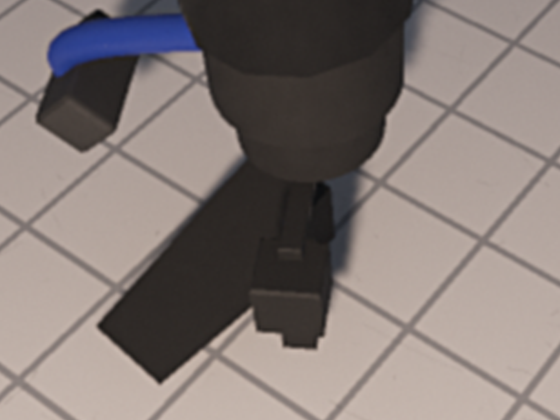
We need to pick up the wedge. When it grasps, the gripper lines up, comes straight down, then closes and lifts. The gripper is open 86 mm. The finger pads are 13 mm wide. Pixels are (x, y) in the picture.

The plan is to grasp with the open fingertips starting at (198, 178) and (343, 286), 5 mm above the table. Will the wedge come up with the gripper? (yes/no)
yes
